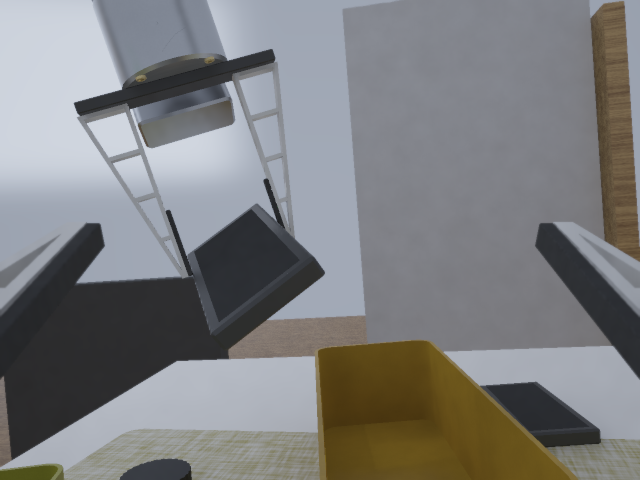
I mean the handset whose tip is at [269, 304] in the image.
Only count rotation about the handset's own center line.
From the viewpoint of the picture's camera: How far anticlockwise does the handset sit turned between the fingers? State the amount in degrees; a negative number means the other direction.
+19

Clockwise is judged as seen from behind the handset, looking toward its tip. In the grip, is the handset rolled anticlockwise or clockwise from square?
clockwise
